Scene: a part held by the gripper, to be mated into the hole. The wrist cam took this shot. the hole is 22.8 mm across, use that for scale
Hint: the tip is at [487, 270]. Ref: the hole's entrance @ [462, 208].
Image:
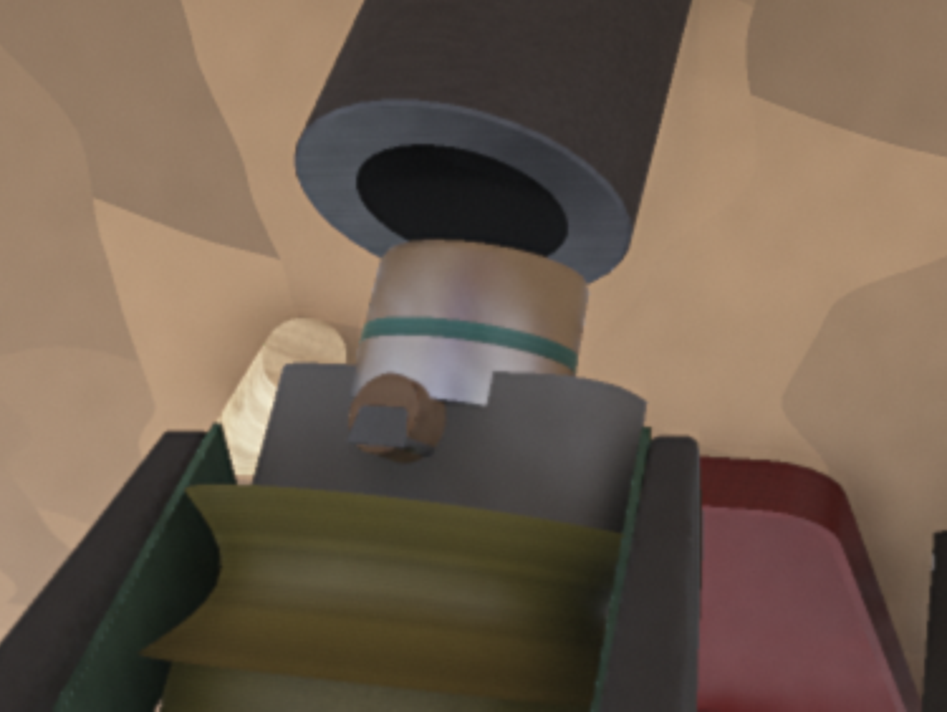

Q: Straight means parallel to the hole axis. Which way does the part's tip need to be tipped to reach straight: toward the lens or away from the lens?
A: Away from the lens, by 13.4°.

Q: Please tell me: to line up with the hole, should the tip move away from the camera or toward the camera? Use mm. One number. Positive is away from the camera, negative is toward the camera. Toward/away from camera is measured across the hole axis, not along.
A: 4

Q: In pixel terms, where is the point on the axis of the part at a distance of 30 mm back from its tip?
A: [418, 600]

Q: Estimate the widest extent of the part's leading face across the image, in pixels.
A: 200 px

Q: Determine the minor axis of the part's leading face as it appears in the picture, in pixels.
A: 47 px

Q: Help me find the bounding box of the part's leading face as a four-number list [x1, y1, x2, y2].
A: [387, 240, 585, 296]

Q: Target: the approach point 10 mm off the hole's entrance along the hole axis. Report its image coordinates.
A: [432, 292]

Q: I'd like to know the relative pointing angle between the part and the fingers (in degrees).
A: 36.6°

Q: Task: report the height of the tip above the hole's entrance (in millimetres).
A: 8 mm

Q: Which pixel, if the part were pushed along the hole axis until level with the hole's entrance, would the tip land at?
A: [509, 203]

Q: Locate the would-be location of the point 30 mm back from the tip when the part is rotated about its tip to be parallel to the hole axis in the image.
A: [385, 580]

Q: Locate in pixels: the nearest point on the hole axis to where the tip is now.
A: [438, 274]

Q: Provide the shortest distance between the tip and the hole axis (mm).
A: 6 mm
